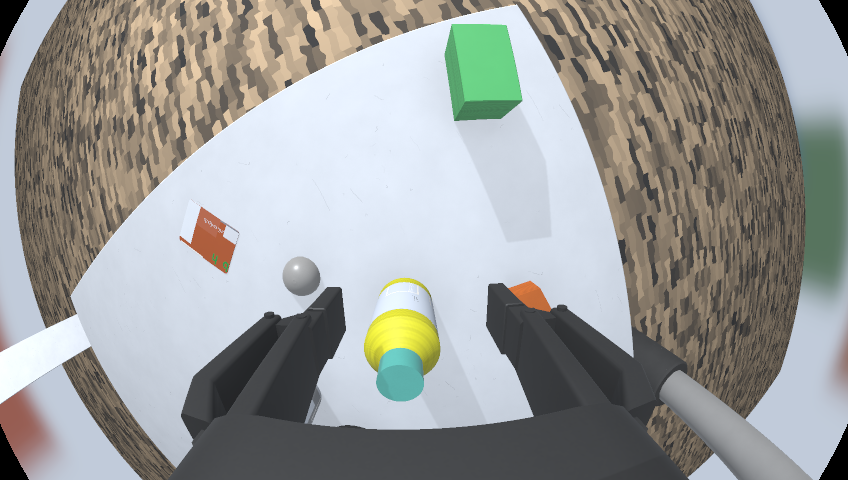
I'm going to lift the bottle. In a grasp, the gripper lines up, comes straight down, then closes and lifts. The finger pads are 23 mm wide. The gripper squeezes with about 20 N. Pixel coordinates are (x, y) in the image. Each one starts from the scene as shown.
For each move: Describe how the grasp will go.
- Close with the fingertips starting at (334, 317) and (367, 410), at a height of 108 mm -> The fingers miss it, and close on air.
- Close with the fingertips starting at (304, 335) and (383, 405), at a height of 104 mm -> The fingers miss it, and close on air.
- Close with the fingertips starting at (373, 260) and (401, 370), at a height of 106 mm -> A finger hits the bottle on the way in.
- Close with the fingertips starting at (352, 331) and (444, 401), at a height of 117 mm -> It's held firmly, and lifts cleanly.
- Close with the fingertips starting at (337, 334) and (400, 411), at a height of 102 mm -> It slips out as the fingers close.
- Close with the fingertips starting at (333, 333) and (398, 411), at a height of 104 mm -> It slips out as the fingers close.
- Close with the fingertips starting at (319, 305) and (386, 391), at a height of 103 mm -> It slips out as the fingers close.
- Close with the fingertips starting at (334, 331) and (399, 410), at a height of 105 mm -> It slips out as the fingers close.
